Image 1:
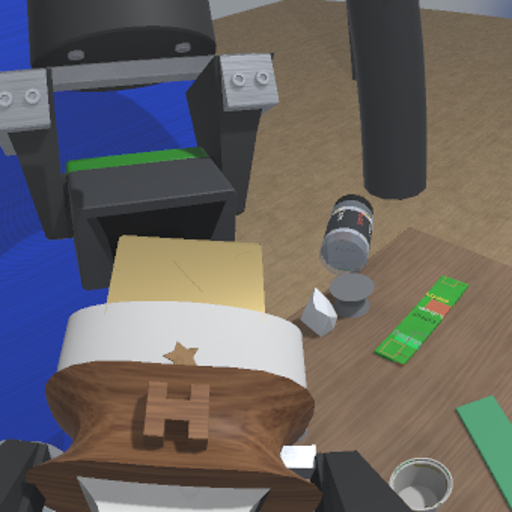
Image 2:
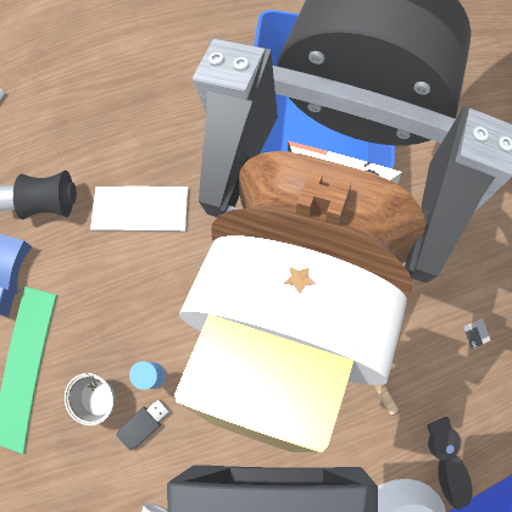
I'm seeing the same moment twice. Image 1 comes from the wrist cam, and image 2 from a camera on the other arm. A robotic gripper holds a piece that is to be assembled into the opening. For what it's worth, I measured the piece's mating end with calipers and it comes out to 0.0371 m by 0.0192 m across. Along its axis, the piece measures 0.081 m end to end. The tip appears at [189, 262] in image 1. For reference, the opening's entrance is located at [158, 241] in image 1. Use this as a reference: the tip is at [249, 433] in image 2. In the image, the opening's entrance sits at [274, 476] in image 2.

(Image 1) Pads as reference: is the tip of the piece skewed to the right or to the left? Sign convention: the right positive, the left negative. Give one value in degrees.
0

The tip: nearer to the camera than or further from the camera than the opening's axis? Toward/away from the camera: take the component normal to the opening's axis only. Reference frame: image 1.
further

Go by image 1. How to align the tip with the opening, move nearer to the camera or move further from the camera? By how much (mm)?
3 mm nearer

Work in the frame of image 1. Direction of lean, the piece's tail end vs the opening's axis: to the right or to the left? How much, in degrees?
22° left

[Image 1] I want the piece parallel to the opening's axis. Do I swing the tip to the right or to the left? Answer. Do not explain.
left

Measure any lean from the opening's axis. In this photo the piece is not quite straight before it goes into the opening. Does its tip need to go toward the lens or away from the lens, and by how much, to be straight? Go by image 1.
Away from the lens, 7°

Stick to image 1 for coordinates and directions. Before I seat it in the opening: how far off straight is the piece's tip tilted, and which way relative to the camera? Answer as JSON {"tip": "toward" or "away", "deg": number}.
{"tip": "toward", "deg": 7}
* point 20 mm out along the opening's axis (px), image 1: [176, 282]
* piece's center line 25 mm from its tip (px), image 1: [184, 338]
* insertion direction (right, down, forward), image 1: [-0.28, -0.38, 0.88]
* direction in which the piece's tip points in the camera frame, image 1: [0.04, -0.60, 0.80]
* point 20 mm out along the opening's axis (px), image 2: [274, 395]
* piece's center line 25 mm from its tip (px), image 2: [282, 344]
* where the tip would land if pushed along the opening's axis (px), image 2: [249, 475]
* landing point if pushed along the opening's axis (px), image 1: [179, 242]
